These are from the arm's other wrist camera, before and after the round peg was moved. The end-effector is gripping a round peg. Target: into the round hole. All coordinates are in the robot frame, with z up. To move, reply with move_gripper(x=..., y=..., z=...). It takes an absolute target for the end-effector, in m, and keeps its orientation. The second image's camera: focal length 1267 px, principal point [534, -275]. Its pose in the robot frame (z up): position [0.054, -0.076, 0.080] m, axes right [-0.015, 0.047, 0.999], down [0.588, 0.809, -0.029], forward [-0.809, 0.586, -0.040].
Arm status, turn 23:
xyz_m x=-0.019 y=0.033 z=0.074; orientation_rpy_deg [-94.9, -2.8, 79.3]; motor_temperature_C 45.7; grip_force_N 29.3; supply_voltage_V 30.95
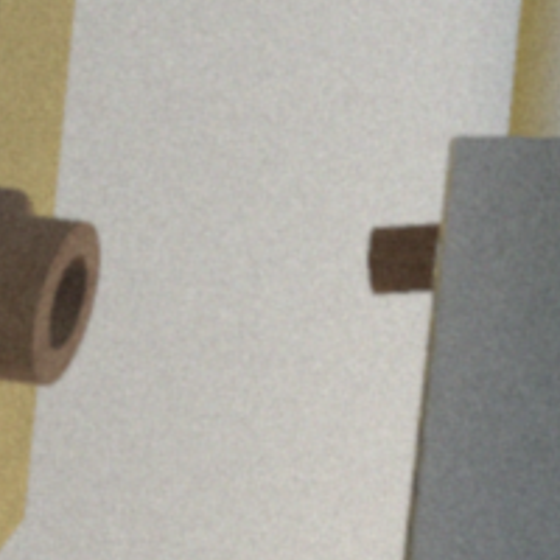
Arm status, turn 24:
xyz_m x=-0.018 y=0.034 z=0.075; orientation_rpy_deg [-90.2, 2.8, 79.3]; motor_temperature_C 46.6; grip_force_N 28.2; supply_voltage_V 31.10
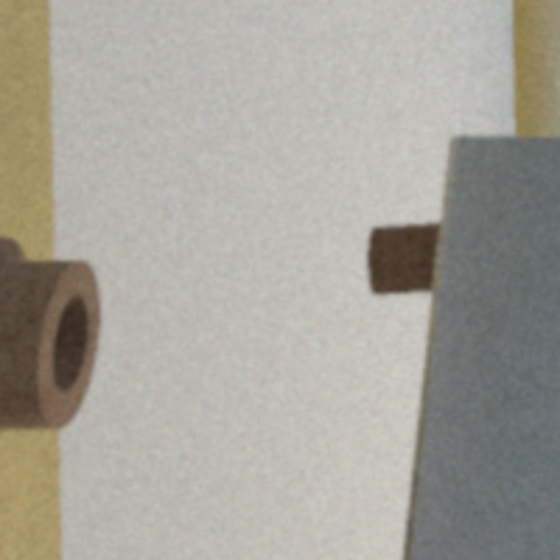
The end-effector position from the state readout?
x=-0.018 y=0.034 z=0.075
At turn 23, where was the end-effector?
x=-0.019 y=0.033 z=0.074
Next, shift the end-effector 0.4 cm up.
move_gripper(x=-0.018, y=0.034, z=0.079)
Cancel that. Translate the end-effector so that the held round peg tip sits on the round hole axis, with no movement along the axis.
move_gripper(x=-0.010, y=0.033, z=0.075)
